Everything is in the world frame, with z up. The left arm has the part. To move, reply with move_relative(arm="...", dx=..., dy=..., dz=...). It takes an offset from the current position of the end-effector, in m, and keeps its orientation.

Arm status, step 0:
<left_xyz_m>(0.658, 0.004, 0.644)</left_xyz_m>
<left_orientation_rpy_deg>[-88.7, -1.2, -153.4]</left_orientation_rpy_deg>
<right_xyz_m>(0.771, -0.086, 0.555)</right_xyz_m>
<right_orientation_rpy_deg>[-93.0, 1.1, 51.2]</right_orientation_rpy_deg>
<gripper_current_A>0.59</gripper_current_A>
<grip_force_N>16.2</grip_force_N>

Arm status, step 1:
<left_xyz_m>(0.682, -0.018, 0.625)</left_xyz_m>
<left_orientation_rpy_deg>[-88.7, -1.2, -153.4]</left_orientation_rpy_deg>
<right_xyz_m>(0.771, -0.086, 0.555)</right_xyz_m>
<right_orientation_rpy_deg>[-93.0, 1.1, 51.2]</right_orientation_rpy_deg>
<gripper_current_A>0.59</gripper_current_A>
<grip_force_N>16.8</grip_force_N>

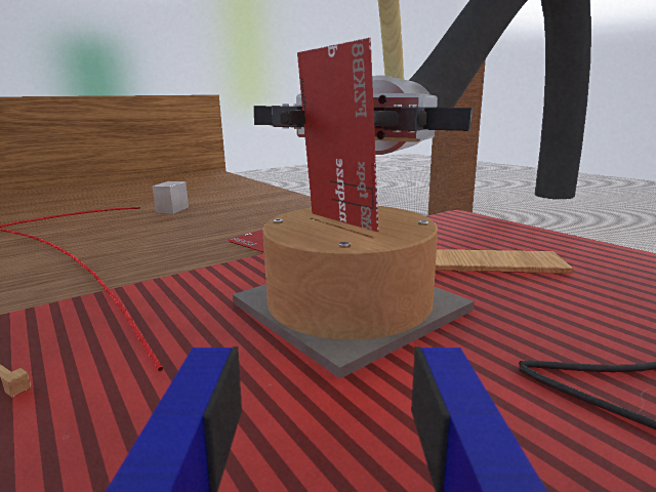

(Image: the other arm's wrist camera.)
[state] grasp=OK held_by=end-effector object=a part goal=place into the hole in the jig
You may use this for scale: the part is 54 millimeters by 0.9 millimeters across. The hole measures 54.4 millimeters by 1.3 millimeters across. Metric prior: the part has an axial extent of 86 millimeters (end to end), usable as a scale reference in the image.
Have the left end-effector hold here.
move_relative(arm="left", dx=0.000, dy=0.000, dz=0.000)
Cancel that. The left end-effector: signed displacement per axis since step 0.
(0.024, -0.022, -0.019)
